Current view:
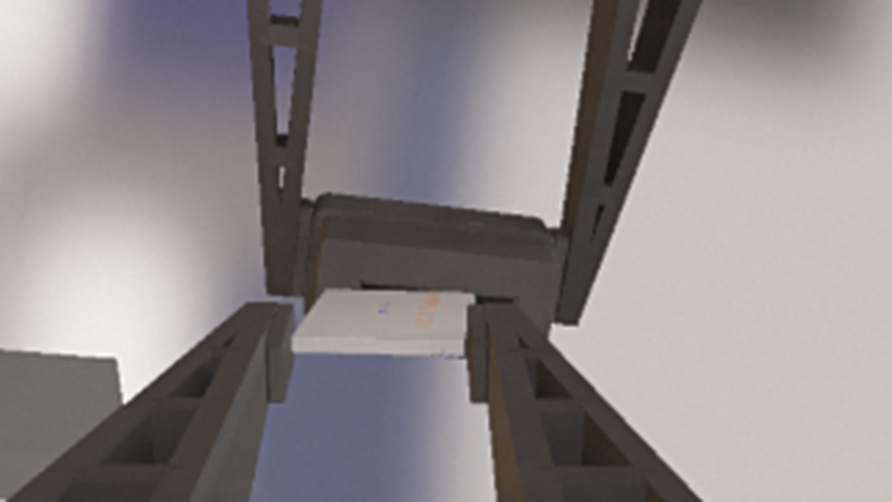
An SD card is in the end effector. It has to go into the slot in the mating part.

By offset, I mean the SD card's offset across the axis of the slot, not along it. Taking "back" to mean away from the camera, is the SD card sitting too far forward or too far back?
too far forward
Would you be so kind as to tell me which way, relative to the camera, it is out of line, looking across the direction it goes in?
Toward the camera
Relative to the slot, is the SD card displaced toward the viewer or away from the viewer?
Toward the viewer
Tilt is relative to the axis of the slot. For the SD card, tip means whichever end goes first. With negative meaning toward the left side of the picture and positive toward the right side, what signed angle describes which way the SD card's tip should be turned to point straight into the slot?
-7°
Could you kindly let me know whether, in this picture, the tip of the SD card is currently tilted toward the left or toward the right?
The tip is tilted toward the right.
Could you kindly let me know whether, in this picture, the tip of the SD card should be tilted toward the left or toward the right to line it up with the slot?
The tip should be tilted toward the left.
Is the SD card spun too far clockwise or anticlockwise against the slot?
anticlockwise
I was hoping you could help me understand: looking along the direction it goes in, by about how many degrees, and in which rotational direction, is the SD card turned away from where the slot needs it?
7° counterclockwise
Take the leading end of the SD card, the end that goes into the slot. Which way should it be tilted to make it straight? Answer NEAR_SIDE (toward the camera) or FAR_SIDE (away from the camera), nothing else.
NEAR_SIDE
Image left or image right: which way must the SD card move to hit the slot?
Image right
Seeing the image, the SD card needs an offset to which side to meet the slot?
The right
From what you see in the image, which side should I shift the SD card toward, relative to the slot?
The right
